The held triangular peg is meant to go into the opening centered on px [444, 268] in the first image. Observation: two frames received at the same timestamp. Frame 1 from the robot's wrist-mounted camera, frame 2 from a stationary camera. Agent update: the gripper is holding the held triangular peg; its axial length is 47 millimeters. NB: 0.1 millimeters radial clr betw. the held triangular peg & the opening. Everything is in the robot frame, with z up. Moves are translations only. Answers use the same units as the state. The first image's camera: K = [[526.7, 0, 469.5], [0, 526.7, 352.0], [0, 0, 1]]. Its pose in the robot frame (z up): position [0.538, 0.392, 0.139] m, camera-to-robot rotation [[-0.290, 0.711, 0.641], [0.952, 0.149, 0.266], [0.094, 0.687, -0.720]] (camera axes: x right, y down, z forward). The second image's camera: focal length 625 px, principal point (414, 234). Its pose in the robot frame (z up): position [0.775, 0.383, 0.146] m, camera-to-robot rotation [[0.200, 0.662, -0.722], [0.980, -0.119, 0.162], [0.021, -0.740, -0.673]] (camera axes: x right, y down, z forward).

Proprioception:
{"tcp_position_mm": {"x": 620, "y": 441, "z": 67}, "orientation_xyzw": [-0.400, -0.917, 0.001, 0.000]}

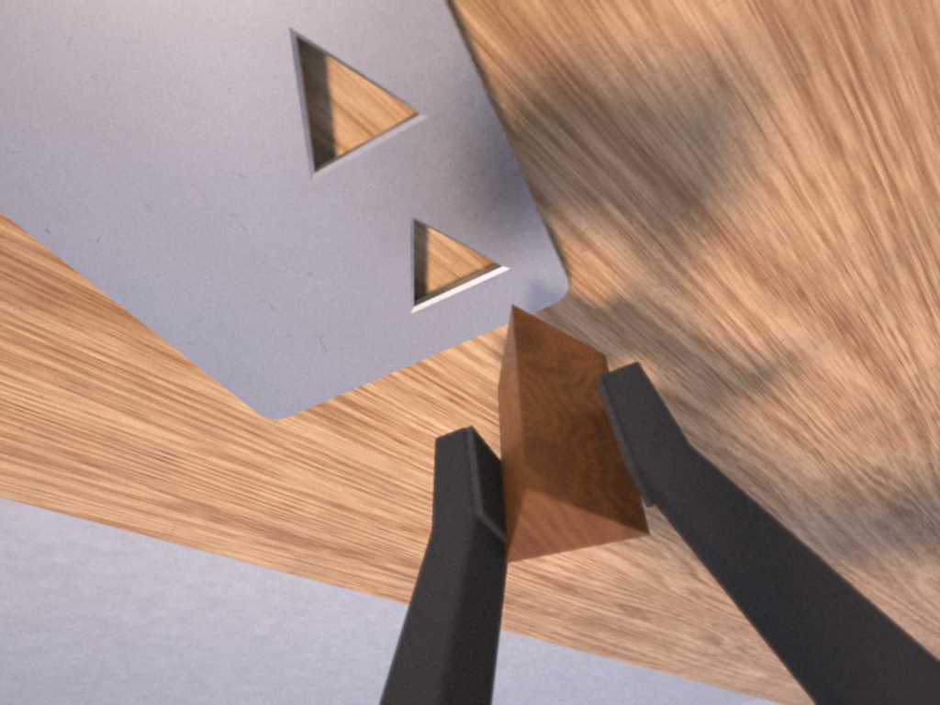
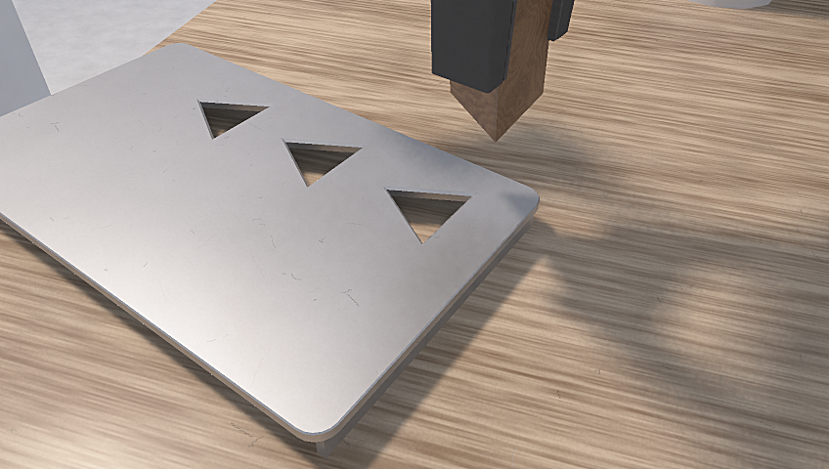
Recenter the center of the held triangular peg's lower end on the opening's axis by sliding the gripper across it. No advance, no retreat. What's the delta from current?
{"x": 3, "y": -21, "z": 0}
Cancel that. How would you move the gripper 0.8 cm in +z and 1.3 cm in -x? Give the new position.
{"x": 607, "y": 441, "z": 75}
